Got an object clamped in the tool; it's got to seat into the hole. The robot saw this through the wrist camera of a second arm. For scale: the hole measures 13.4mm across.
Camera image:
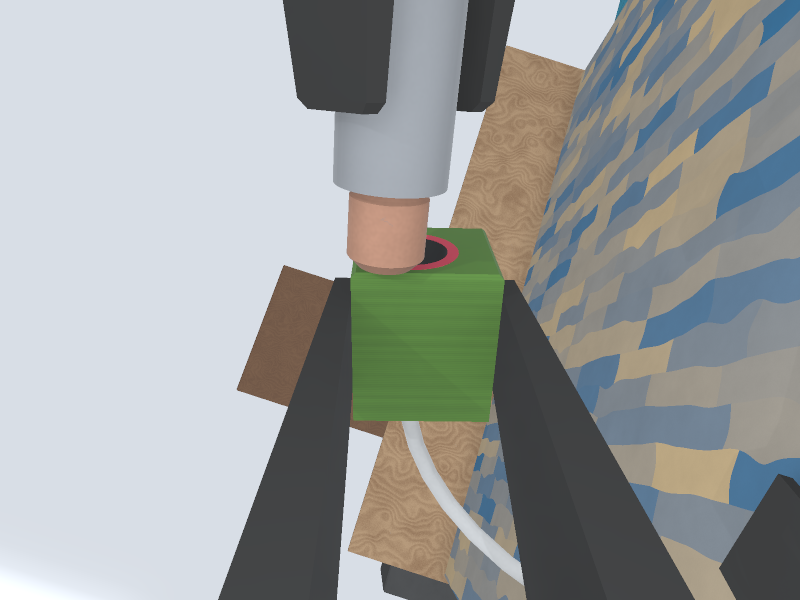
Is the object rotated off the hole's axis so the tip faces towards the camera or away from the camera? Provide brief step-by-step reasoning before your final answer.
If it were straight, the object would be seen about 66° from end-on
It's seen about 69° from end-on
Its back end leans 69 - 66 = 3° away from the camera, so its tip points towards the camera
Answer: towards
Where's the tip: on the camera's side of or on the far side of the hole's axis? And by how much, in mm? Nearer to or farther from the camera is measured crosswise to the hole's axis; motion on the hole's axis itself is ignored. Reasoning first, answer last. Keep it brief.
Tip at [384, 264], hole at [411, 250]
Gap along the axis ≈ 0.4 mm
Pushed straight in, it lands at [384, 267]
Its miss has a component of 17.3 px towards the camera
Scale that way ≈ 2.21 px/mm
Offset = 17.3 / 2.21 = 7.8 mm
Answer: camera's side, 7.8 mm
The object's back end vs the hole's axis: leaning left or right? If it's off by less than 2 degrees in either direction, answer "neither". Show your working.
Tip at [384, 264]
30 mm back along its center line: [397, 77]
If it were straight, that would be at [386, 77]
The difference has a component of 11.2 px right
At about 6.74 px/mm, that's 11.2 / 6.74 = 1.7 mm
Its back end leans asin(1.7 / 30) = 3° that way, so its tip points left
Answer: right
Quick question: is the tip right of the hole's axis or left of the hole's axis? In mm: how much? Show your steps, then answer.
Tip at [384, 264], hole at [411, 250]
Gap along the axis ≈ 0.4 mm
Pushed straight in, it lands at [384, 267]
Its miss has a component of 25.9 px left
Scale that way ≈ 5.65 px/mm
Offset = 25.9 / 5.65 = 4.6 mm
Answer: left, 4.6 mm
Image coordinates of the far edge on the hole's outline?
[410, 237]
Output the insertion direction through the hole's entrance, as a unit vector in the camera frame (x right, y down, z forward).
[-0.02, 0.89, 0.45]
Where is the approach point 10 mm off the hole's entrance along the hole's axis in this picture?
[412, 197]
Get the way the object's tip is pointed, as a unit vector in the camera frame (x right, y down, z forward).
[-0.08, 0.91, 0.41]
